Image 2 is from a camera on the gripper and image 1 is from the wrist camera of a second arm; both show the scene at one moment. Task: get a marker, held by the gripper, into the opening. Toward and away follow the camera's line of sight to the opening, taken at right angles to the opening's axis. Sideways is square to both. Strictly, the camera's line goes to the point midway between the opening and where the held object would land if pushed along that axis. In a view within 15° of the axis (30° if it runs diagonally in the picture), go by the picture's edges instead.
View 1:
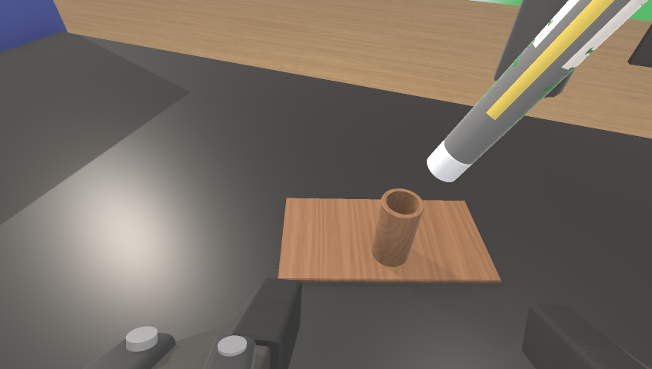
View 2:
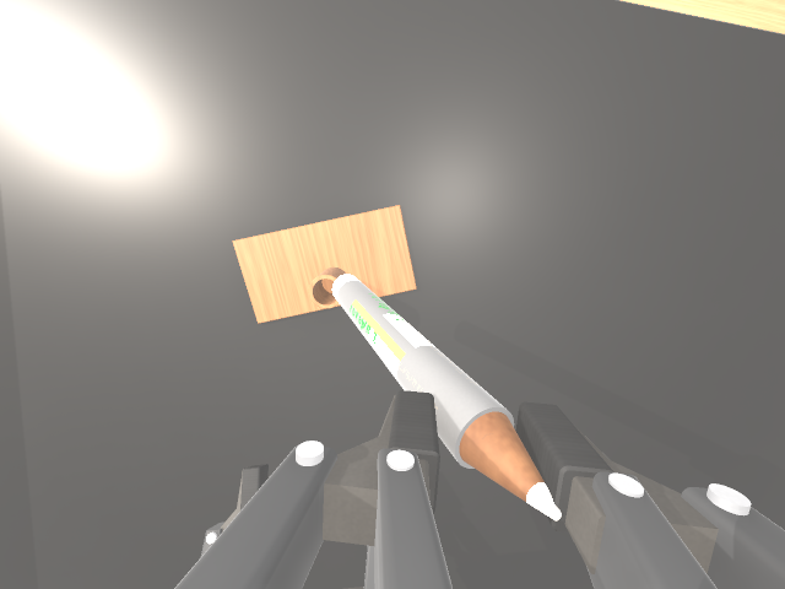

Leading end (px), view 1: (440, 169)
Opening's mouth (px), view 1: (402, 202)
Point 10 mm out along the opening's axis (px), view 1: (406, 188)
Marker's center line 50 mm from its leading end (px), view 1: (519, 88)
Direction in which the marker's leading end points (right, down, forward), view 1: [-0.34, 0.57, 0.75]
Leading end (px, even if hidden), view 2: (346, 287)
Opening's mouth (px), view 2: (326, 292)
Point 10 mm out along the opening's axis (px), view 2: (323, 295)
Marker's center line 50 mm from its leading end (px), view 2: (375, 319)
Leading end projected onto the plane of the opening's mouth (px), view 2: (348, 282)
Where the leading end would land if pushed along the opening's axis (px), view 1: (430, 198)

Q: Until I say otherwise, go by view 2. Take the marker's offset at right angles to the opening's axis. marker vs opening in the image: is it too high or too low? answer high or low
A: high

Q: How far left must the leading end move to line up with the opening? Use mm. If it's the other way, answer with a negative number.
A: 14.5

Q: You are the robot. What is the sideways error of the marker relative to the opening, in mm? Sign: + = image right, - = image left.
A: +14.5 mm

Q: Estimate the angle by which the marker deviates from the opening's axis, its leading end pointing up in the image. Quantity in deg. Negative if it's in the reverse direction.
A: 6.5

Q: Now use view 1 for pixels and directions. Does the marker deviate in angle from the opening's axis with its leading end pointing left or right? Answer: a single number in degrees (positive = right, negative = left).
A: -20.4
